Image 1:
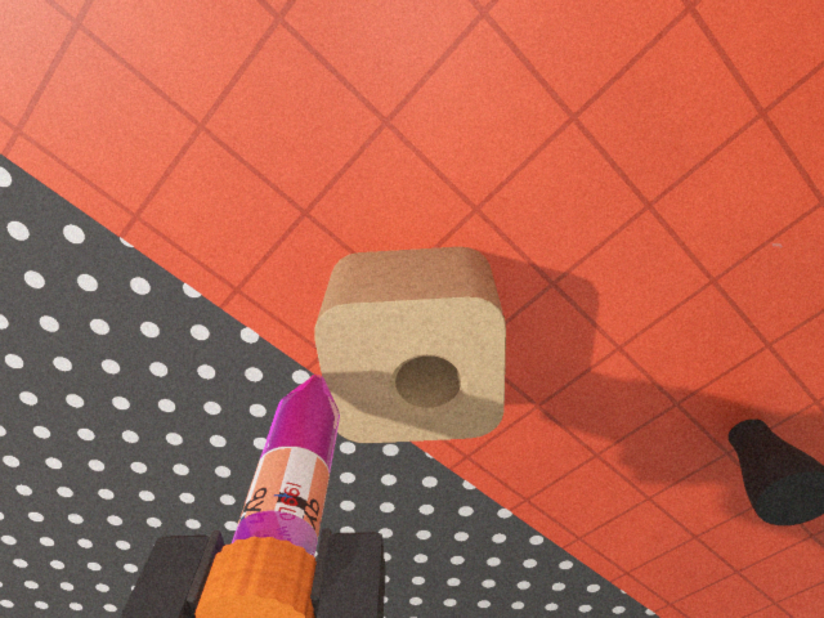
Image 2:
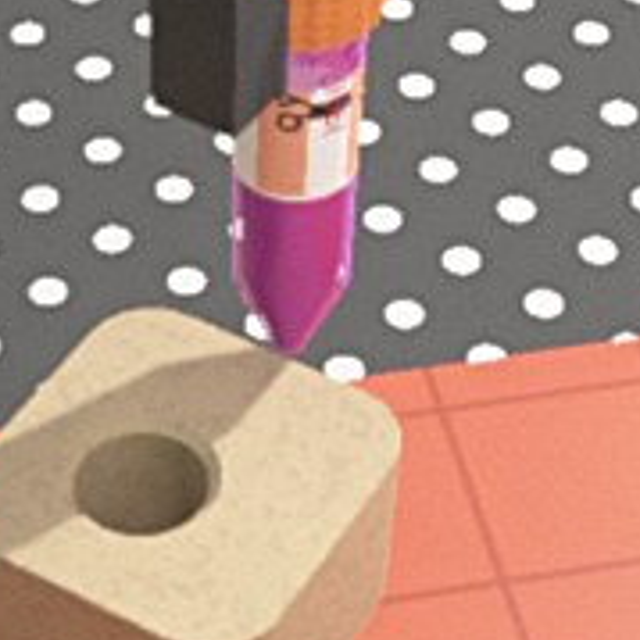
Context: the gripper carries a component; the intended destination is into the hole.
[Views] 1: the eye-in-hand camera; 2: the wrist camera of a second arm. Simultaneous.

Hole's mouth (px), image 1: (428, 386)
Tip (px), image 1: (317, 380)
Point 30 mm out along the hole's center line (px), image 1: (430, 459)
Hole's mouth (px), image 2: (141, 475)
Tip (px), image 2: (287, 345)
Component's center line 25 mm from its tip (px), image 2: (292, 220)
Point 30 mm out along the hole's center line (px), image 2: (134, 327)
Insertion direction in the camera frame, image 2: [0.01, 0.60, 0.80]
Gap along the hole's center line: 1 mm
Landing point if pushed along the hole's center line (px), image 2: (287, 350)
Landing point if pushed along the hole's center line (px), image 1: (318, 377)

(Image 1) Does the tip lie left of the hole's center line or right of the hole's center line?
Left

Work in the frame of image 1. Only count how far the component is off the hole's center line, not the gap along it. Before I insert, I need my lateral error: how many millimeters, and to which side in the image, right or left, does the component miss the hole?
34 mm, left
